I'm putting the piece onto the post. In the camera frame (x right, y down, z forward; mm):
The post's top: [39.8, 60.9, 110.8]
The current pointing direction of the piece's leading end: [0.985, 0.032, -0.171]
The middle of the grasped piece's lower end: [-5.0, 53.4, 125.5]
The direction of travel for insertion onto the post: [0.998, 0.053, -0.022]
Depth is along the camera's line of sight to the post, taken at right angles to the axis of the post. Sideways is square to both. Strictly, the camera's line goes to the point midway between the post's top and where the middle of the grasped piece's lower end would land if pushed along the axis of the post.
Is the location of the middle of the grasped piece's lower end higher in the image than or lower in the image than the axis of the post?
higher
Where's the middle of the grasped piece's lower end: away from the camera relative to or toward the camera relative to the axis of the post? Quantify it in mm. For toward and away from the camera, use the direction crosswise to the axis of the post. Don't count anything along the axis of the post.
away, 10 mm
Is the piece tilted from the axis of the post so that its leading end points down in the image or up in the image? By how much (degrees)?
down, 2.6 degrees
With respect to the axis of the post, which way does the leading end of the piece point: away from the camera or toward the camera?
toward
